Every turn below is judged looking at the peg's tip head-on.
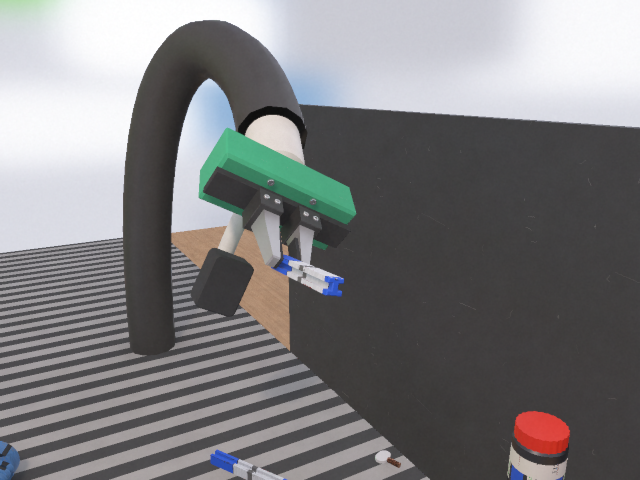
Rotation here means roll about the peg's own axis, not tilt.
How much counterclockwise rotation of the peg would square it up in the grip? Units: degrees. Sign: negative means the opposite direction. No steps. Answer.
-14
